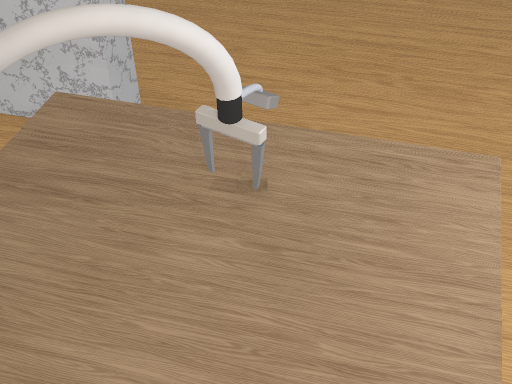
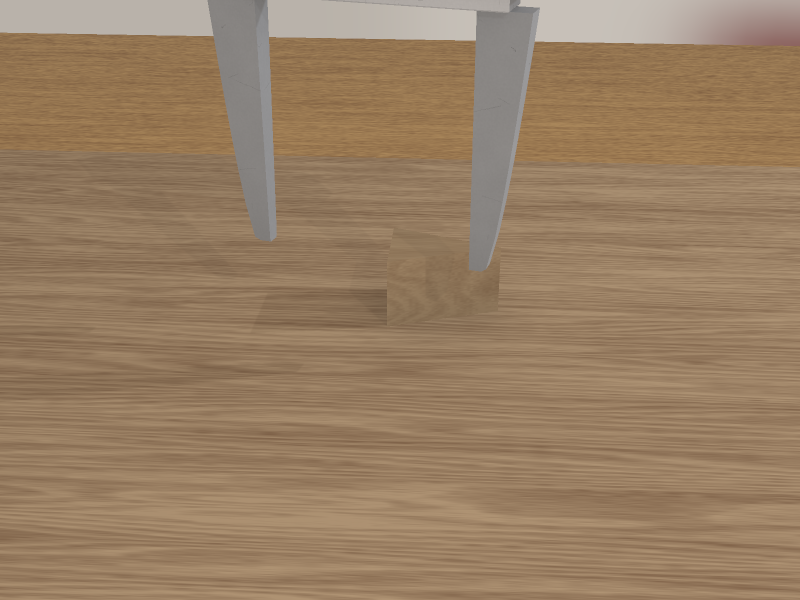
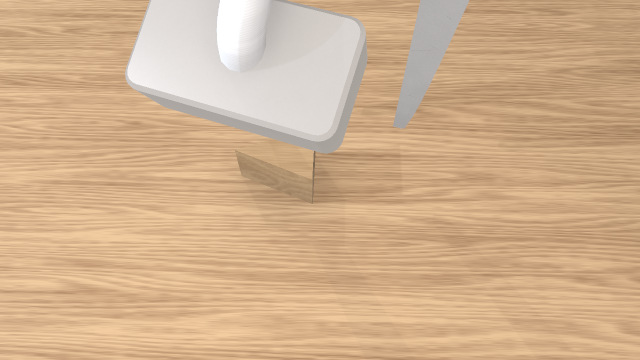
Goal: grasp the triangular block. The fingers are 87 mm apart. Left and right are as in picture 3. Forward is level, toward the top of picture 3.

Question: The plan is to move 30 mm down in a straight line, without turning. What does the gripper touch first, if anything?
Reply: Nothing
